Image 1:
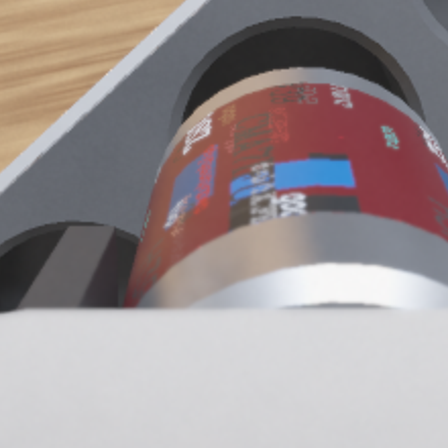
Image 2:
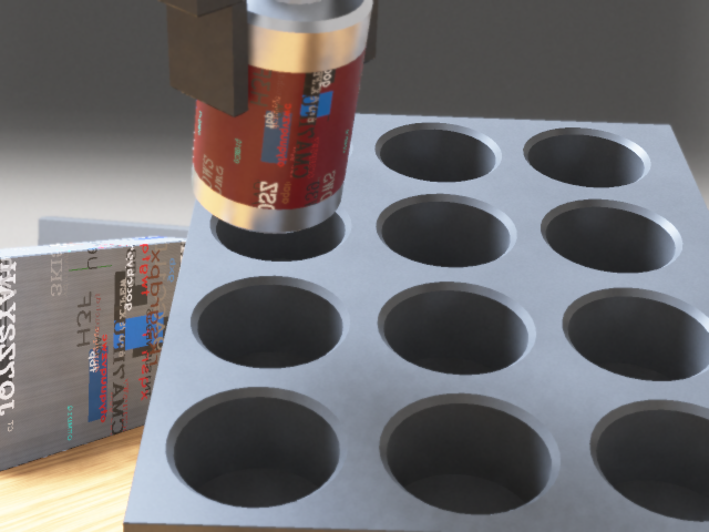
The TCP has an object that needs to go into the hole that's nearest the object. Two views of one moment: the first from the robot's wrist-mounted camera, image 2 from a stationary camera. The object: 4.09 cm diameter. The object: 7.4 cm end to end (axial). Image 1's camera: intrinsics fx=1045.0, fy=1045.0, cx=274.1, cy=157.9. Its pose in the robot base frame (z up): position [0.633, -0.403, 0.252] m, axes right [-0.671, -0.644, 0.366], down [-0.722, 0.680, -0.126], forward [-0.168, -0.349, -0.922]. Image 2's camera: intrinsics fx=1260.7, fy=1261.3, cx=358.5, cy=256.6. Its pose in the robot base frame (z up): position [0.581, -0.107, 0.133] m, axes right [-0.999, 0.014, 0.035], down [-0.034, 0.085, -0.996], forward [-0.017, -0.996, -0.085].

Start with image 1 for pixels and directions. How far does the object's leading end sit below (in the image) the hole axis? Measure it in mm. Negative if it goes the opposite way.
-0.2
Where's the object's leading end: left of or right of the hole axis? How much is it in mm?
1.3 mm left
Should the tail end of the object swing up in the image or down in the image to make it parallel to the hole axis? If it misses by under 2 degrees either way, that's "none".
Up
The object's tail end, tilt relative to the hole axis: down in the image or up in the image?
Down
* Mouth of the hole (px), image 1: [297, 147]
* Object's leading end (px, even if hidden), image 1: [302, 208]
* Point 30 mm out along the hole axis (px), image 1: [306, 186]
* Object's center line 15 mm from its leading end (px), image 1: [307, 254]
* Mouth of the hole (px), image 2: [270, 319]
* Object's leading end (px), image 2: [266, 191]
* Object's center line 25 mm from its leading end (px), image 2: [275, 114]
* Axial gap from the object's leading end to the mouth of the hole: 43.3 mm
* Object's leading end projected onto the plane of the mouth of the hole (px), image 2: [266, 321]
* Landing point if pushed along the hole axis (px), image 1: [290, 146]
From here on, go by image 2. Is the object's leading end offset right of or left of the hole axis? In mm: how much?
1.1 mm left
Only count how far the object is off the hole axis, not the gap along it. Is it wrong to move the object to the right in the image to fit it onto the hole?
No
